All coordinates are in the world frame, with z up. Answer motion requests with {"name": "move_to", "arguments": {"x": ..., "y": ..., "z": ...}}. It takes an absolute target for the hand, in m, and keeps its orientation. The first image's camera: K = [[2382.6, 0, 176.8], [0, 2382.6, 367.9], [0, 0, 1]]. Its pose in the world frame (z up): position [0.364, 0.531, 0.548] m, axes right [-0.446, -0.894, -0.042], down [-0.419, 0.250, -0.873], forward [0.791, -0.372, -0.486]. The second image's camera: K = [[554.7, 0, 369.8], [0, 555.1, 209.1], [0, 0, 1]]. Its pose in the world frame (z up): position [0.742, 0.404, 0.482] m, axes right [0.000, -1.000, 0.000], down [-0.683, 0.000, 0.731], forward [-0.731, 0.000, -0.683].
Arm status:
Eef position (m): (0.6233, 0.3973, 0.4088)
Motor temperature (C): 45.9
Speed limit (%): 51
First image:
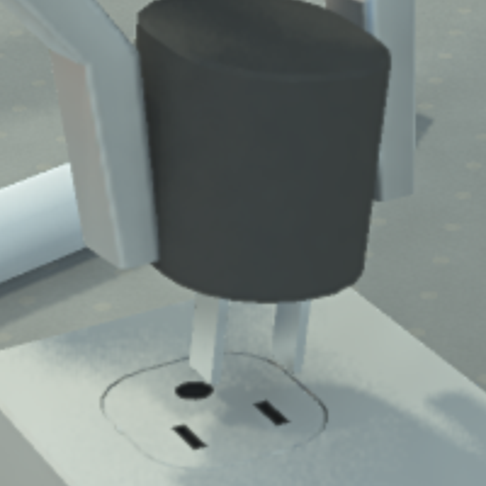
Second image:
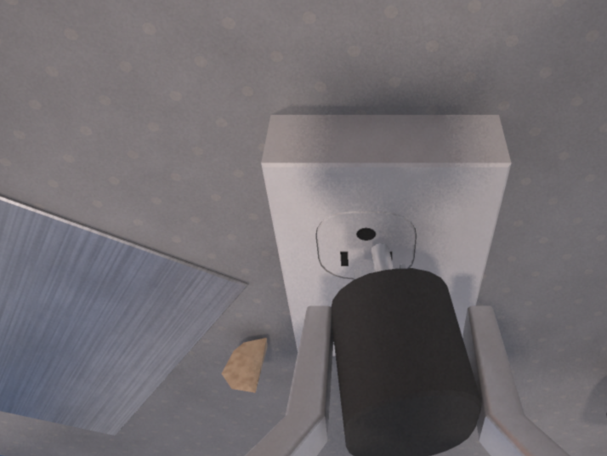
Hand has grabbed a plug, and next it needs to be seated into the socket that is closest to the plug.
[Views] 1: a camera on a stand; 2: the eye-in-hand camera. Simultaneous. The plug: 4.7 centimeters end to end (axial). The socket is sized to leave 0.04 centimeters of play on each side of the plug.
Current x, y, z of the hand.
(0.6233, 0.3973, 0.4088)

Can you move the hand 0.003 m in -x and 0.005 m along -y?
{"name": "move_to", "arguments": {"x": 0.6203, "y": 0.3923, "z": 0.4088}}

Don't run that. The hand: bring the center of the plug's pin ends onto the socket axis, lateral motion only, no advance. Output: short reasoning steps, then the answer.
Now at (0.6233, 0.3973, 0.4088)
Move by (-0.0021, 0.0036, 0.0000)
x: 0.6233 - 0.0021 = 0.6212
y: 0.3973 + 0.0036 = 0.4009
z: 0.4088 + 0.0000 = 0.4088
Answer: {"name": "move_to", "arguments": {"x": 0.6212, "y": 0.4009, "z": 0.4088}}
